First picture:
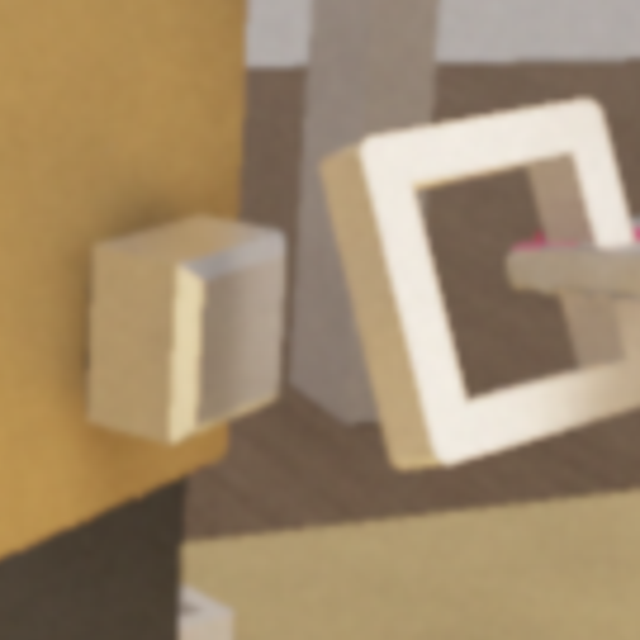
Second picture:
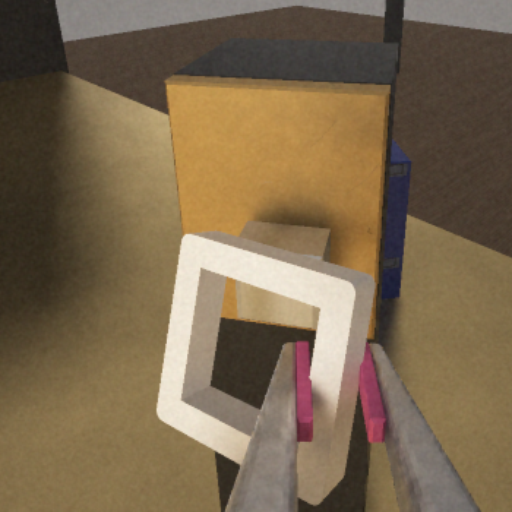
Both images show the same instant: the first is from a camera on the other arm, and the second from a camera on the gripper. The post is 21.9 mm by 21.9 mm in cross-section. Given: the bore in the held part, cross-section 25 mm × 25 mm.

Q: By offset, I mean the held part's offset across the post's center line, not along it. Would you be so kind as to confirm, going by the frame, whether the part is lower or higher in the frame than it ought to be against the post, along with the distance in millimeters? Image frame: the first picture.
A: Higher, 12.3 mm
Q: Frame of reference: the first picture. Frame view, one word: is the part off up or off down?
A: up
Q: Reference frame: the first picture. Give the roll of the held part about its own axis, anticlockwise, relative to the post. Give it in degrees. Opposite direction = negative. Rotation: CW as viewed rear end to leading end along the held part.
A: -1
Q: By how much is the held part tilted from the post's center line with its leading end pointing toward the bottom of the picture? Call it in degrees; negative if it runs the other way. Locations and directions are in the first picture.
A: 16
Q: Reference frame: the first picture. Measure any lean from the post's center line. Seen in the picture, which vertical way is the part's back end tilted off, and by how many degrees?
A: Up, 16°
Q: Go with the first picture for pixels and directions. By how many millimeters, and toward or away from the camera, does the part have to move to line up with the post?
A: 2.7 mm toward the camera.
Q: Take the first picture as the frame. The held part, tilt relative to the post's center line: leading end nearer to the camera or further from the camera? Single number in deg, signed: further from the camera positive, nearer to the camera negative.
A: 27
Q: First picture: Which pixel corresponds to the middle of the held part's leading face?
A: (474, 285)
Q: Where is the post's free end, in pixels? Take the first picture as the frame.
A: (240, 338)
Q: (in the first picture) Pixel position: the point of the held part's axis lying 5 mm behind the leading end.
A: (502, 278)
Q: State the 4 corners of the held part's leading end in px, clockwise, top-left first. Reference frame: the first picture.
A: (315, 157), (549, 114), (622, 404), (392, 472)
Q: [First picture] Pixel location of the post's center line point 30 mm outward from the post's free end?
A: (458, 391)
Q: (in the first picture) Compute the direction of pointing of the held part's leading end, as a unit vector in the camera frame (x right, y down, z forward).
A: [-0.57, 0.20, 0.80]
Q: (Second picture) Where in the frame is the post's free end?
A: (276, 294)
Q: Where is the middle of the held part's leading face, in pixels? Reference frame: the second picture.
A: (272, 345)
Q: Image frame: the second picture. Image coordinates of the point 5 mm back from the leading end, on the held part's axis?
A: (256, 352)
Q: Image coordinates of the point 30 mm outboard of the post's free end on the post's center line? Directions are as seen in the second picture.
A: (238, 392)
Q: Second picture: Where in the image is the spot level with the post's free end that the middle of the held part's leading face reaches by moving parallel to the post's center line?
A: (301, 259)
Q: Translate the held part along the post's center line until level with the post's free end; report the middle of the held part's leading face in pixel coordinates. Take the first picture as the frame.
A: (274, 242)
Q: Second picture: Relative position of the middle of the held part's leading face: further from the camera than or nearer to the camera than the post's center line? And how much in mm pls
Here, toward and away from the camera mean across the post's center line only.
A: Nearer, 12.2 mm
